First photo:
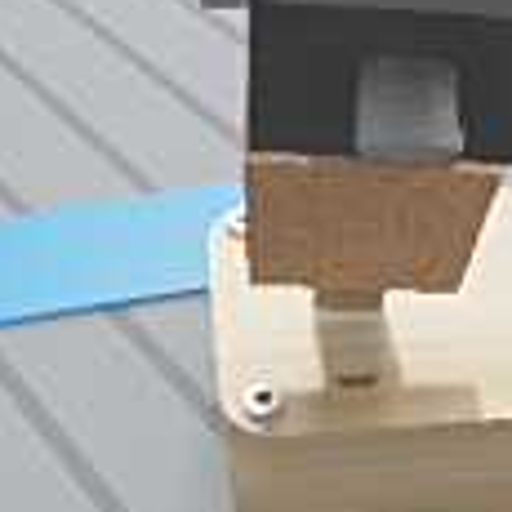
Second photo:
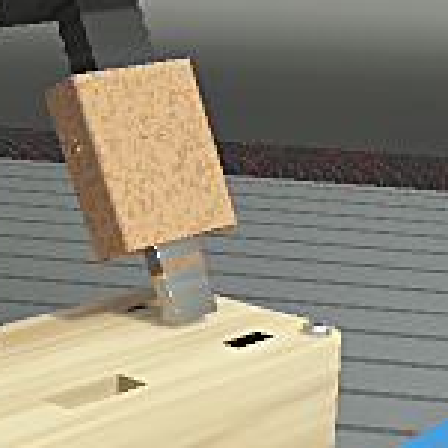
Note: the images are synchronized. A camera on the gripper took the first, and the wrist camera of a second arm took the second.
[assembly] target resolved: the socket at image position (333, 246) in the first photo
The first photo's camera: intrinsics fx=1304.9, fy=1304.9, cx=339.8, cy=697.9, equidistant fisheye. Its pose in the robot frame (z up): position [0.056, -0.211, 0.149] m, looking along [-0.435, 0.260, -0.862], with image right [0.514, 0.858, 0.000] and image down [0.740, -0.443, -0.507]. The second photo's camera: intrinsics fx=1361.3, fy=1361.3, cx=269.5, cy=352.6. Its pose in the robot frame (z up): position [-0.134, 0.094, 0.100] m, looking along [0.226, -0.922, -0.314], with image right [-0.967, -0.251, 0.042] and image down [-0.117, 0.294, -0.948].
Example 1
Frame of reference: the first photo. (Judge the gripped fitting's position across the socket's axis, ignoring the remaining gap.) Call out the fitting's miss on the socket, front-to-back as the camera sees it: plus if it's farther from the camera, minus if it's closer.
-13 mm

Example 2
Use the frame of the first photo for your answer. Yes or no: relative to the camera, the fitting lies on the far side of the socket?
No

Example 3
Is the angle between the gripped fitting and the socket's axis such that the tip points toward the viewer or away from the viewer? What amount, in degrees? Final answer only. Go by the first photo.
away, 24°

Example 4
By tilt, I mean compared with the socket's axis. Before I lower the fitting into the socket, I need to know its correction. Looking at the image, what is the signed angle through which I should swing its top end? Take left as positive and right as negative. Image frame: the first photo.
3°

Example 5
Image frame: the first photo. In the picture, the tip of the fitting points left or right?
left

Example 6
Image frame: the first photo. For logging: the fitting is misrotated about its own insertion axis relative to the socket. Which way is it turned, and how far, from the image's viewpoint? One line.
clockwise 6 degrees

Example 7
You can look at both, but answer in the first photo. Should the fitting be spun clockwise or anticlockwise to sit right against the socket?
anticlockwise
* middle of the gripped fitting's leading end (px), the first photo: [346, 299]
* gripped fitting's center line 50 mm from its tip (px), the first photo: [378, 111]
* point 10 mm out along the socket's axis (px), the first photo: [332, 192]
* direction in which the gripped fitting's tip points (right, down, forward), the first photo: [-0.06, 0.11, 0.99]
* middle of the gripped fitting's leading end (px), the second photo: [192, 318]
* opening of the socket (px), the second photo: [248, 340]
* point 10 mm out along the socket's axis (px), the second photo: [250, 287]
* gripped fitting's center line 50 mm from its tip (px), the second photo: [113, 61]
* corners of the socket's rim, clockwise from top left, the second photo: [221, 343], [257, 331], [275, 336], [239, 348]
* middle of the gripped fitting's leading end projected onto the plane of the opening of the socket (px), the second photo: [192, 324]
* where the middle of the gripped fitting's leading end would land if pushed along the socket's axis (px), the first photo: [346, 305]
